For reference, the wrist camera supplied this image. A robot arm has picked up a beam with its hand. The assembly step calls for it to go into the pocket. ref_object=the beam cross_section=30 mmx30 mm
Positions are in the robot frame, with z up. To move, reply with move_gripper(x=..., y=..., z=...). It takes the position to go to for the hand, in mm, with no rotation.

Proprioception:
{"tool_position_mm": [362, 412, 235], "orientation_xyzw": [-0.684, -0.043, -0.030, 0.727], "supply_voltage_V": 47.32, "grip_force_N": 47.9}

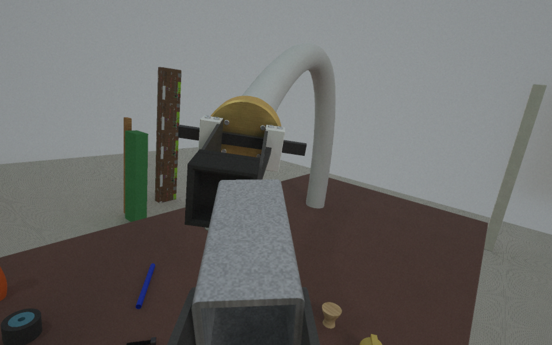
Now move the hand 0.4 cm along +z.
move_gripper(x=362, y=412, z=239)
